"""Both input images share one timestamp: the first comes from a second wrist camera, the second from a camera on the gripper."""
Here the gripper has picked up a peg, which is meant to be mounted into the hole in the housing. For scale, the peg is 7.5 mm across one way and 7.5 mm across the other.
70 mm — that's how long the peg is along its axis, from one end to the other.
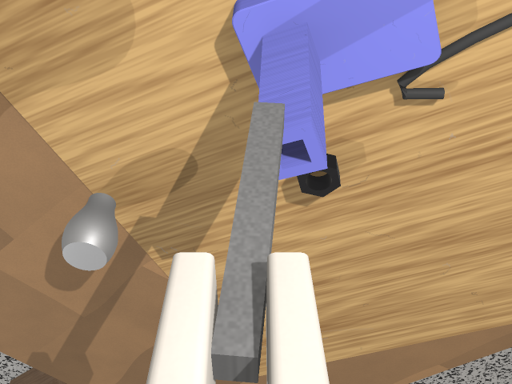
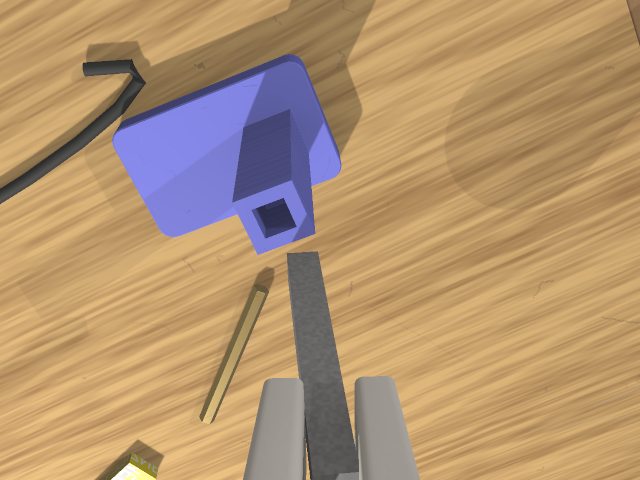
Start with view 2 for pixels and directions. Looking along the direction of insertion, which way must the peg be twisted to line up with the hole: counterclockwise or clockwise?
counterclockwise
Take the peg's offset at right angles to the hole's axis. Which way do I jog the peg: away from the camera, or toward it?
toward
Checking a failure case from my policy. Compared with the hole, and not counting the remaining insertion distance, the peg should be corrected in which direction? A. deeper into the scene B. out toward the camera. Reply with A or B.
B
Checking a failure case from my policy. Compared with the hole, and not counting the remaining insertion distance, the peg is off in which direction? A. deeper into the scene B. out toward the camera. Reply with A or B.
A
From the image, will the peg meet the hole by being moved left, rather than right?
Yes
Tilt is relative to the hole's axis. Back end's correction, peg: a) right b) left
b
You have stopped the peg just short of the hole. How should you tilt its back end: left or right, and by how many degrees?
Left, 3°
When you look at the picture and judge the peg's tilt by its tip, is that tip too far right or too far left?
The tip is too far left.
